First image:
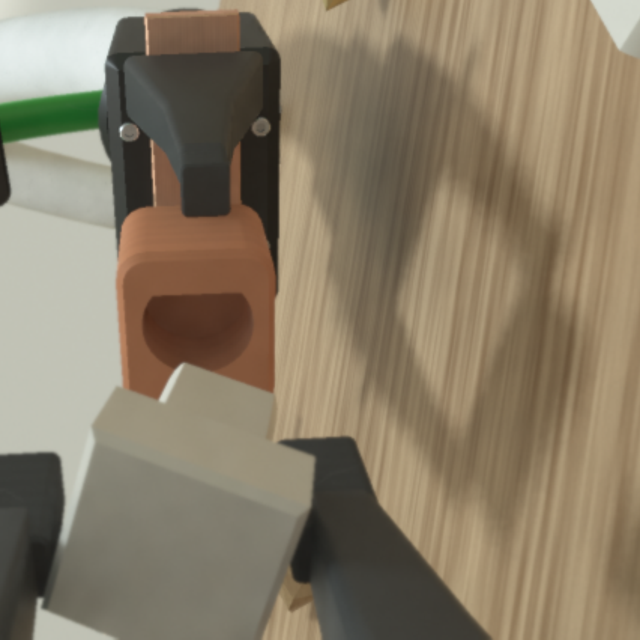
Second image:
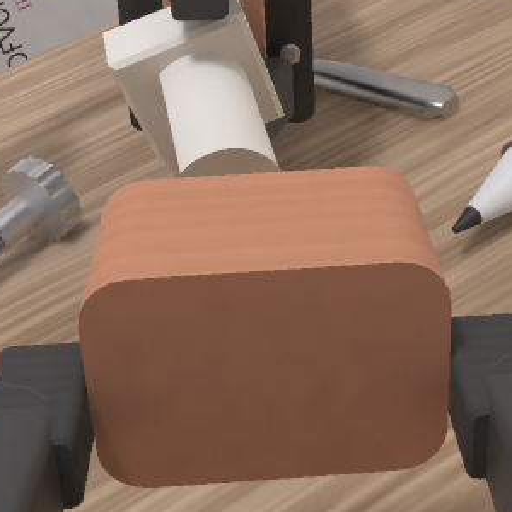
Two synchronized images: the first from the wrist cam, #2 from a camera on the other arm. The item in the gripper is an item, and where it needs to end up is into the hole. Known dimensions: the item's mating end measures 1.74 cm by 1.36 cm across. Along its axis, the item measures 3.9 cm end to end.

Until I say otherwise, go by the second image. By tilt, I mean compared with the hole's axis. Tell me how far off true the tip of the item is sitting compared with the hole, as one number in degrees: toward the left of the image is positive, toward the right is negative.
-10°
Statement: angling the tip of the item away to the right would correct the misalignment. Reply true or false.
false
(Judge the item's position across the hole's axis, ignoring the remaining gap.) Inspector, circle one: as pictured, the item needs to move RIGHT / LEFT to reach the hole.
Left
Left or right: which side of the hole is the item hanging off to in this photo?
right
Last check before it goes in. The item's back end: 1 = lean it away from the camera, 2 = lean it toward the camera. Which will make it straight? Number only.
1
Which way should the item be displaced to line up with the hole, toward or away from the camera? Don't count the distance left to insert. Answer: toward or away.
toward
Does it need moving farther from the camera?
No.
